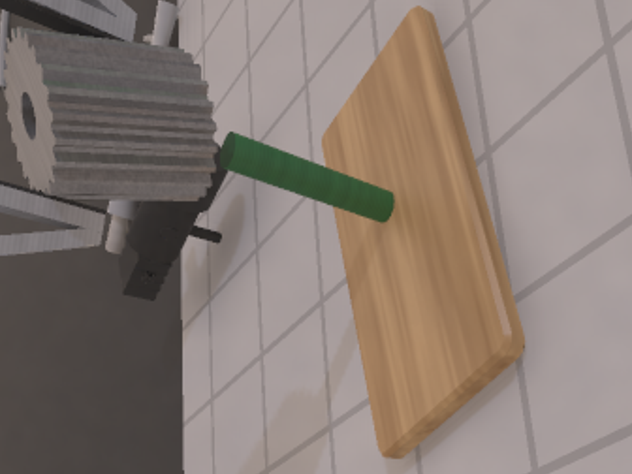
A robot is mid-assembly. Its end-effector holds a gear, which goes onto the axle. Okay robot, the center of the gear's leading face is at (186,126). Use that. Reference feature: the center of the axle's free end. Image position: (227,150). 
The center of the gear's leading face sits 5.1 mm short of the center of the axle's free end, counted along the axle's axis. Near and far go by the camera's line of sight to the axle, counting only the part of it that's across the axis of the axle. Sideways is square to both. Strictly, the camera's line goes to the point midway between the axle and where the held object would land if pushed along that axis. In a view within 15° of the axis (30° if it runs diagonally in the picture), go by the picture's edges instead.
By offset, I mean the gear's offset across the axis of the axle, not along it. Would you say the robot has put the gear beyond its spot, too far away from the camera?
Yes
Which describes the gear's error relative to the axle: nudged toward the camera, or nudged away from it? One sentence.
It's nudged away from the camera.
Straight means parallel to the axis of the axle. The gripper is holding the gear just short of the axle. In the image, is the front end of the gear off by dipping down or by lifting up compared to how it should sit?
up
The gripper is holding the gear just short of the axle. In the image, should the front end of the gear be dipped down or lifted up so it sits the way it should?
down
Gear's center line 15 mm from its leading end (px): (70,118)
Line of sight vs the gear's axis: 68.5 degrees
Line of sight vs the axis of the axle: 71.6 degrees
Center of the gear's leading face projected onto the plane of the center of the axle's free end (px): (221,139)
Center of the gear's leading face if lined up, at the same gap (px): (191,137)
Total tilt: 17.7 degrees
